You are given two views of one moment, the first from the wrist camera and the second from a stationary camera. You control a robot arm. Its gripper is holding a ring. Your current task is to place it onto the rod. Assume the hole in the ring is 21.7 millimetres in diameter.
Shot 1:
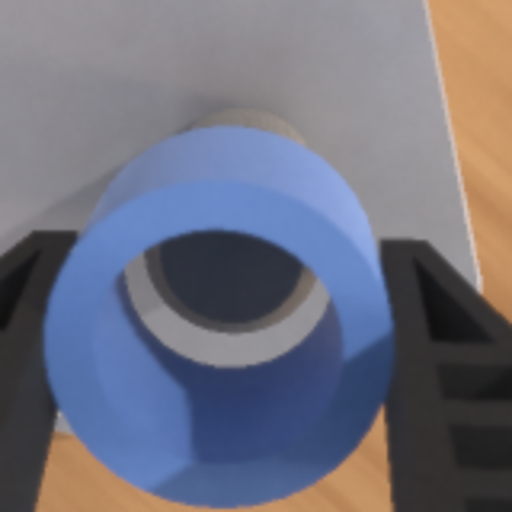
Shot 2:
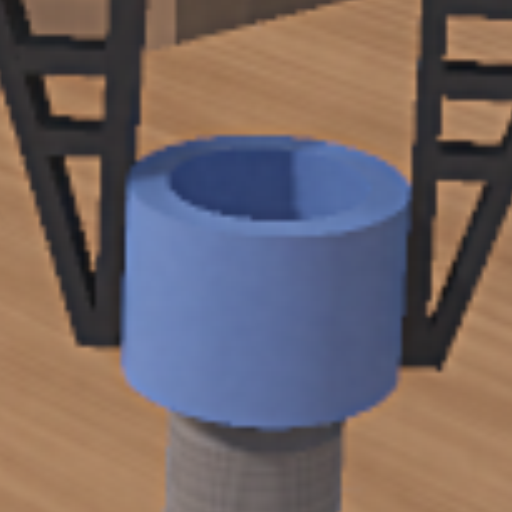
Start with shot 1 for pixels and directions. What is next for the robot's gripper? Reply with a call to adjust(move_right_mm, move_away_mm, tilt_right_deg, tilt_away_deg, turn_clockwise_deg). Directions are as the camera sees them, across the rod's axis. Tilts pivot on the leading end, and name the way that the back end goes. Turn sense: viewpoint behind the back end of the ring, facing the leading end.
adjust(0.1, -0.2, 0, 0, 0)
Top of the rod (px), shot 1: x=231, y=255
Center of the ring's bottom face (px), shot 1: x=229, y=268
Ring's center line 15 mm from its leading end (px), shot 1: x=221, y=321
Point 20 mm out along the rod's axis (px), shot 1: x=221, y=326
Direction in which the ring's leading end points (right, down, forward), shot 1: [0.05, -0.21, 0.98]
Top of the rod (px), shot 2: x=257, y=400
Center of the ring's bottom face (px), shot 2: x=260, y=369
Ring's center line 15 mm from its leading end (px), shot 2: x=266, y=240
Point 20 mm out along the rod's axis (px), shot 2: x=266, y=228
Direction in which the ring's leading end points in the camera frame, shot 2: [-0.04, 0.96, 0.27]
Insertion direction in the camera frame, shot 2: [-0.05, 0.96, 0.27]
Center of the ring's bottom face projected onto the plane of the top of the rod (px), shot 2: x=258, y=399
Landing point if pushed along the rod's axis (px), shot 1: x=230, y=257
